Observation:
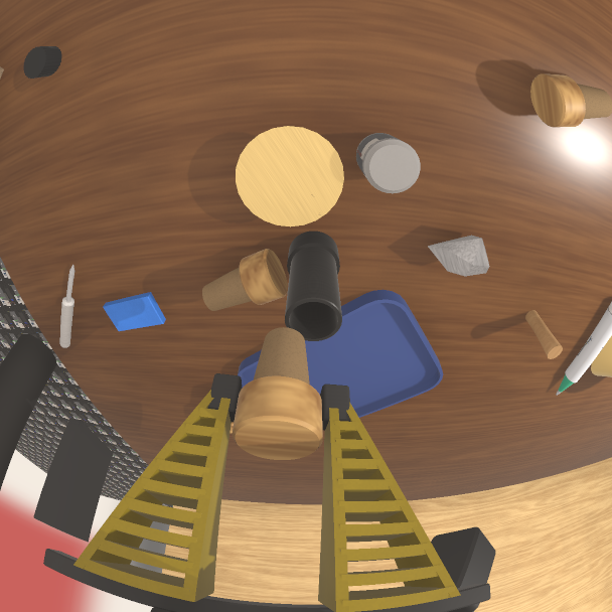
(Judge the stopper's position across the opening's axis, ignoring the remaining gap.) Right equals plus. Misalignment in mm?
-11.4 mm
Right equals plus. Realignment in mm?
11.4 mm
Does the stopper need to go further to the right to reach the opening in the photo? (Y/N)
Y
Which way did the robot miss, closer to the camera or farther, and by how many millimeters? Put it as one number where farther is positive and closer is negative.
+4.2 mm
